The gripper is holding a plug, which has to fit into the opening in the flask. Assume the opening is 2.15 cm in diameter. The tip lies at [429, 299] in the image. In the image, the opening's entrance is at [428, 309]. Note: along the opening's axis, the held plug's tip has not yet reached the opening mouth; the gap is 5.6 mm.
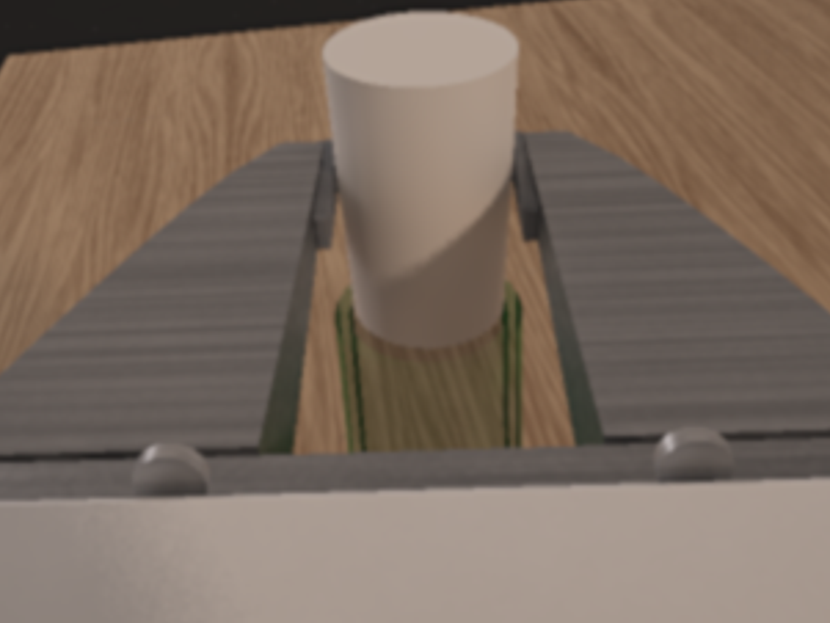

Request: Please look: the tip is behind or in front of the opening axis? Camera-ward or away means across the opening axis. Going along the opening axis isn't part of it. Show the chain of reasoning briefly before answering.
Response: Tip at [429, 299], opening at [428, 309]
Gap along the axis ≈ 5.6 mm
Pushed straight in, it lands at [430, 334]
Its miss has a component of 25.0 px toward the viewer
Scale that way ≈ 4.74 px/mm
Offset = 25.0 / 4.74 = 5.3 mm
Final answer: in front
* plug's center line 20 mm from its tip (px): [424, 163]
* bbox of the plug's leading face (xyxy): [354, 256, 503, 348]
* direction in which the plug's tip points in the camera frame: [0.04, 0.91, 0.41]
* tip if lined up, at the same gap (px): [426, 275]
